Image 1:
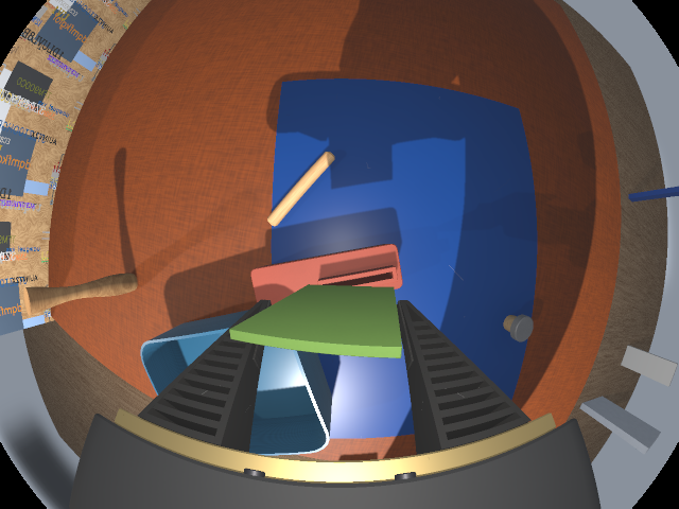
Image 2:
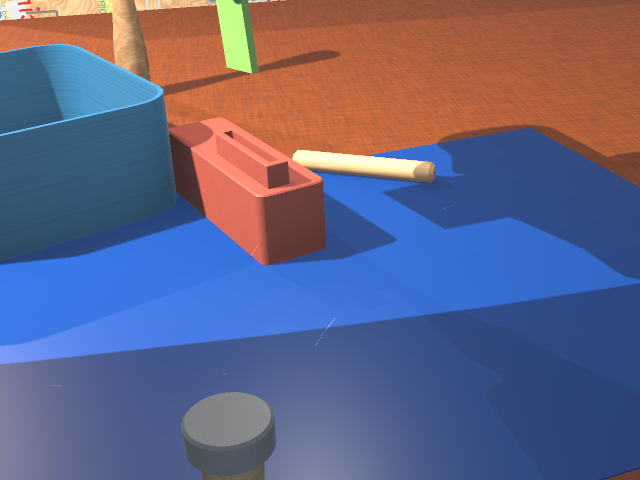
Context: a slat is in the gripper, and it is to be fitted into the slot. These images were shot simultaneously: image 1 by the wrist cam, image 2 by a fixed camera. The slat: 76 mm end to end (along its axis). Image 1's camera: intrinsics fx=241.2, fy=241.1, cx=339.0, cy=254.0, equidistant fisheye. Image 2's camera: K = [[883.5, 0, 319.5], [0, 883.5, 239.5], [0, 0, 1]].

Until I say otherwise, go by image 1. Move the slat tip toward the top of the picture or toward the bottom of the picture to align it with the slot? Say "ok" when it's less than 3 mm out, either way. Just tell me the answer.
ok
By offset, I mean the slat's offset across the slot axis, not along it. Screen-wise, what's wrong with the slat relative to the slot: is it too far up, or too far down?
It's too far up on the screen.
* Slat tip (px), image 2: (242, 70)
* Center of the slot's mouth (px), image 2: (249, 145)
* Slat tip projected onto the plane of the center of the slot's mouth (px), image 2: (247, 140)
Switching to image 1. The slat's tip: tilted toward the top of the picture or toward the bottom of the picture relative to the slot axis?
Up
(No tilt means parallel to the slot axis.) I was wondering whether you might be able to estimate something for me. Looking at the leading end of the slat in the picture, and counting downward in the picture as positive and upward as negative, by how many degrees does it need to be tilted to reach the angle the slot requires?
+2°
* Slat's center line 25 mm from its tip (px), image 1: (342, 299)
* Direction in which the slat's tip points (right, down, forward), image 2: [0.13, 0.95, 0.29]
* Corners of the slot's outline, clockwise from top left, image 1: (322, 284), (392, 271), (393, 278), (323, 291)
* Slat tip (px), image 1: (350, 288)
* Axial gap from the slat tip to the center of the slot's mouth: 34.9 mm
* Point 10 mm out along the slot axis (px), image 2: (248, 125)
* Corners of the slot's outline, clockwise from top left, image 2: (223, 132), (232, 130), (279, 160), (269, 162)
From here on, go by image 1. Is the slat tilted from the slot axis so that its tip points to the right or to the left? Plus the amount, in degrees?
11° right
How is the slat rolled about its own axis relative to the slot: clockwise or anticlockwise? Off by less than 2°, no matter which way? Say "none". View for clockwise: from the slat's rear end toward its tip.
Clockwise
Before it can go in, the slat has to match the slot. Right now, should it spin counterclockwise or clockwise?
counterclockwise
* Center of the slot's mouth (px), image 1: (358, 281)
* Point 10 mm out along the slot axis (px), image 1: (359, 283)
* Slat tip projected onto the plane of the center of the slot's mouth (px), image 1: (348, 280)
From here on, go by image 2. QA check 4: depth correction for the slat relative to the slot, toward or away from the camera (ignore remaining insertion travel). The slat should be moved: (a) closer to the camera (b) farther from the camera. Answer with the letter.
a
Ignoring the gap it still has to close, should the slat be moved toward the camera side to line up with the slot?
Yes
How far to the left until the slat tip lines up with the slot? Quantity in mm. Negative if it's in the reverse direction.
-0.7
